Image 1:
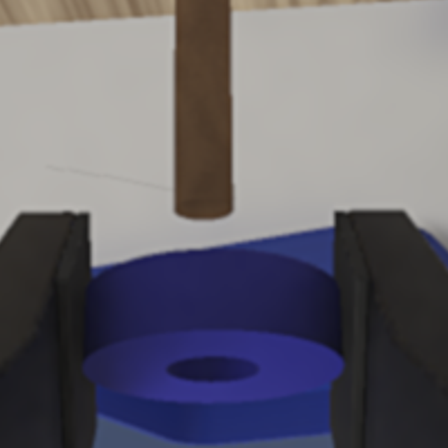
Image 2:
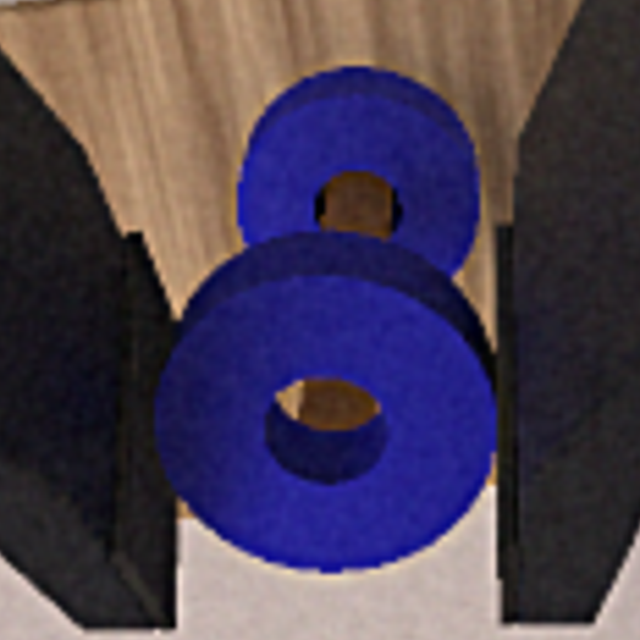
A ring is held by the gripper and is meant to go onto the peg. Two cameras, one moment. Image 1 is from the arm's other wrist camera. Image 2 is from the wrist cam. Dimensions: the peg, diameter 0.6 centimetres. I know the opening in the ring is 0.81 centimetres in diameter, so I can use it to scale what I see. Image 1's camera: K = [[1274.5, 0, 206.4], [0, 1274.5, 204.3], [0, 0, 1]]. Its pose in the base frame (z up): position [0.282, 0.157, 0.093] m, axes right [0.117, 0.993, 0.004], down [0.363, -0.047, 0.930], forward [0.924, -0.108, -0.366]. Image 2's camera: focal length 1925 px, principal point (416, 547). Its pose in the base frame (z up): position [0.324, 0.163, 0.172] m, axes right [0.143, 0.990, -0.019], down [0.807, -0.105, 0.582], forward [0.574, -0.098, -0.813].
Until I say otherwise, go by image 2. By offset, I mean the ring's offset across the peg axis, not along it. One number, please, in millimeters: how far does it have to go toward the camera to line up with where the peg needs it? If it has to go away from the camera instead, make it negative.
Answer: -11 mm
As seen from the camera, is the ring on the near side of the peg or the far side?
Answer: near
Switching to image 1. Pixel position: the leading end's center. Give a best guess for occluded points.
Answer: (212, 292)
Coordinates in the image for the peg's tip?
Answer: (203, 210)
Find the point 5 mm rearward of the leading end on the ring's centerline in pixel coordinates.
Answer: (212, 347)
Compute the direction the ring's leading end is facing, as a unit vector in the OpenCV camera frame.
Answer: [-0.01, -0.92, 0.40]
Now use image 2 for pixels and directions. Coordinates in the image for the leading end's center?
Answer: (331, 379)
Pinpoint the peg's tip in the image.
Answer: (337, 420)
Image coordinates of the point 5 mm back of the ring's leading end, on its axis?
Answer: (327, 416)
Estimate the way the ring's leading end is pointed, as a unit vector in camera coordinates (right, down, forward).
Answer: [0.02, -0.56, 0.83]
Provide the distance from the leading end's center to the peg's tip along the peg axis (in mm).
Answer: 12 mm
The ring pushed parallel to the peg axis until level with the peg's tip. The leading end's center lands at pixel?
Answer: (340, 296)
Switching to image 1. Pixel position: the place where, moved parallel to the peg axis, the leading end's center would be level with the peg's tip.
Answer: (211, 168)
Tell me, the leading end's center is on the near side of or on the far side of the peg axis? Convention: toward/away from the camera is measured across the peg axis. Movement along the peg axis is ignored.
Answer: near side
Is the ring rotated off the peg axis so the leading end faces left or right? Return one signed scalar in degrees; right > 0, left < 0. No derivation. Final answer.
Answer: 0
